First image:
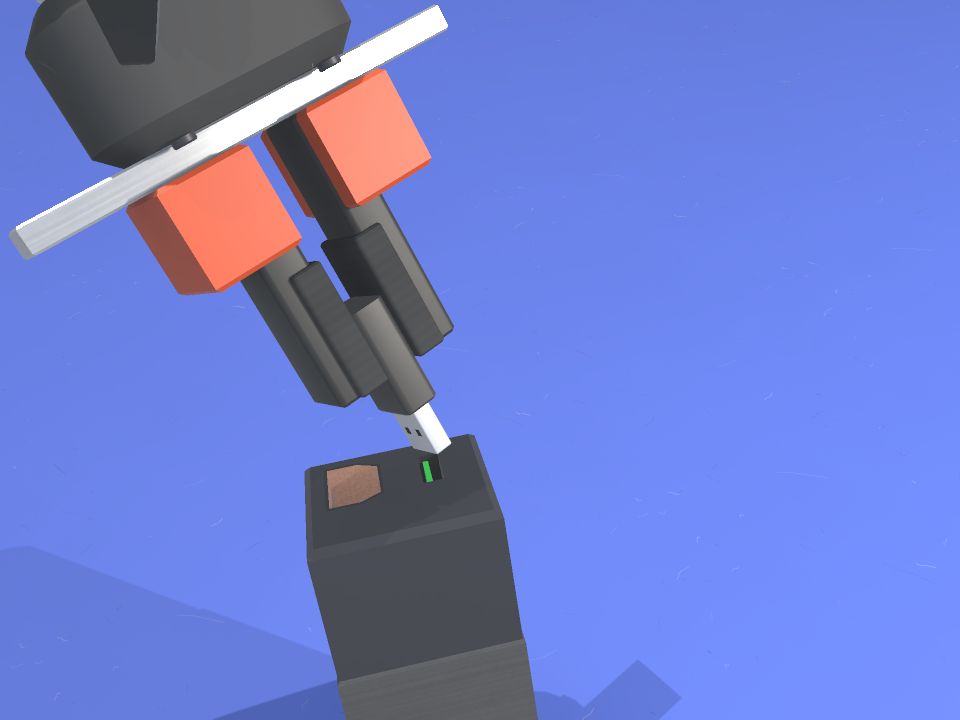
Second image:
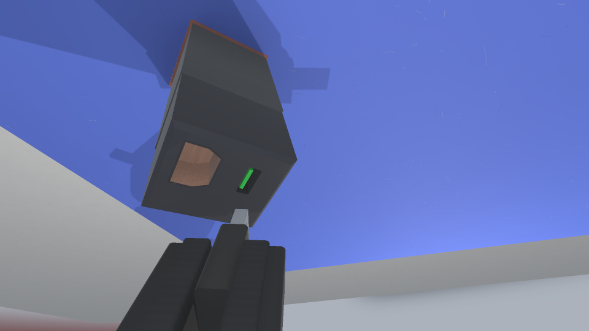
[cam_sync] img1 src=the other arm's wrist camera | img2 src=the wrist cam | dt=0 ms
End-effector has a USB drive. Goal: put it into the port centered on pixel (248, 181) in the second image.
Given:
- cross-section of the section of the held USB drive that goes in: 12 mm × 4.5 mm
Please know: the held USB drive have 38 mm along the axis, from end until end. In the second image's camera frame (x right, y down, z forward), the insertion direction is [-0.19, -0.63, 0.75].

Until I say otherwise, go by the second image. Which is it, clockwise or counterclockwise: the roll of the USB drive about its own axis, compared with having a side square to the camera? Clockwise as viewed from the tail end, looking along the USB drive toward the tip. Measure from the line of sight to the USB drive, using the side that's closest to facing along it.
Counterclockwise
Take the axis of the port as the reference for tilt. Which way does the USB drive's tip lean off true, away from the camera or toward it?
Away
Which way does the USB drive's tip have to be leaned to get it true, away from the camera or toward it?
Toward
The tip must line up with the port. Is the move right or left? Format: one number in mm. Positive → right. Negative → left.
3.6
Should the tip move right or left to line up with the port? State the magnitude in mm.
Right, 3.6 mm
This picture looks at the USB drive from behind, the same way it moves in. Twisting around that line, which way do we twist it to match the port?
Clockwise.
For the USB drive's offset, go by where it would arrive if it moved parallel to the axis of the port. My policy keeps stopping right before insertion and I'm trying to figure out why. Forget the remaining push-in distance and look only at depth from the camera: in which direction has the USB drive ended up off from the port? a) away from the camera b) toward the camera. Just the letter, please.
a
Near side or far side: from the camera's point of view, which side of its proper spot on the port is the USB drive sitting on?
Far side
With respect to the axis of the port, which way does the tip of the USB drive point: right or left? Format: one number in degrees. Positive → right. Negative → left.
12
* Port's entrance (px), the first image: [430, 467]
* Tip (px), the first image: [432, 446]
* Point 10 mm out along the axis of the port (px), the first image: [423, 432]
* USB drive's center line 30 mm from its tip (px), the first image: [368, 336]
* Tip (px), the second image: [242, 223]
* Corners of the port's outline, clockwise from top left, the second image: [249, 167], [262, 170], [248, 194], [235, 191]
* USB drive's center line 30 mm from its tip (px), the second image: [222, 289]
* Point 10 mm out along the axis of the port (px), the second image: [250, 201]
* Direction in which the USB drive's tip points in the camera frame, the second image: [0.01, -0.41, 0.91]
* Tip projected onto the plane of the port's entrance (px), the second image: [240, 200]
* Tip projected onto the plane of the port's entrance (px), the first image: [440, 487]
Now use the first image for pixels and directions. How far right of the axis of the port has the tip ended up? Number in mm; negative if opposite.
1.4
